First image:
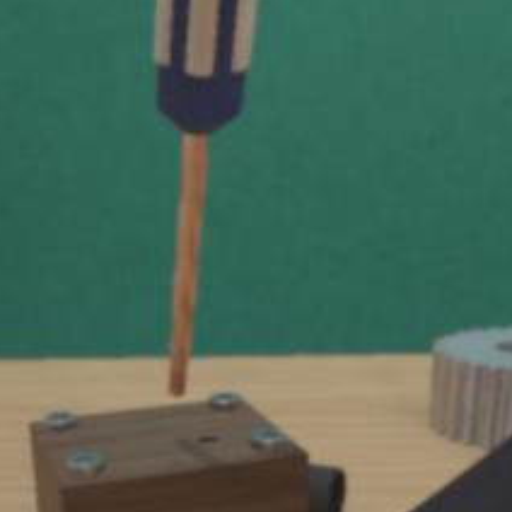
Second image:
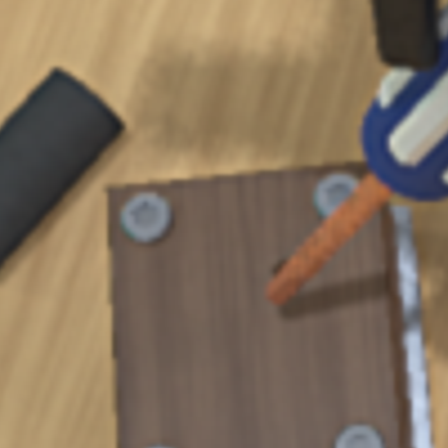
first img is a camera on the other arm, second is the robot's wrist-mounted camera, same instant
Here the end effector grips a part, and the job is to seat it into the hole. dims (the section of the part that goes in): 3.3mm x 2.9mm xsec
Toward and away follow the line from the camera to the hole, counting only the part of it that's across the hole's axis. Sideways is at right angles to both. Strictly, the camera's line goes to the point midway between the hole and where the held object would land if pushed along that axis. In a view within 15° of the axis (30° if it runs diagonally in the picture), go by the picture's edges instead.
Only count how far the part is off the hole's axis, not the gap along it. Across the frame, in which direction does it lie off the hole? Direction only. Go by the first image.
left
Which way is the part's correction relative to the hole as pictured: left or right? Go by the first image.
Right
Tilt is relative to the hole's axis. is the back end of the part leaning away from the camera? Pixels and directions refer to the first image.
no
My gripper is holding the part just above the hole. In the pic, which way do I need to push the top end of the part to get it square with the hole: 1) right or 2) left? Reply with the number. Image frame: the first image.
2
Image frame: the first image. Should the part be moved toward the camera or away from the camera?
away from the camera
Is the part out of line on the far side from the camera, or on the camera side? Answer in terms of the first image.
On the camera side, 1.1 mm.
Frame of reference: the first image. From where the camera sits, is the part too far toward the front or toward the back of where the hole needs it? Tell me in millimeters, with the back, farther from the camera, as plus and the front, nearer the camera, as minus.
-1.1 mm
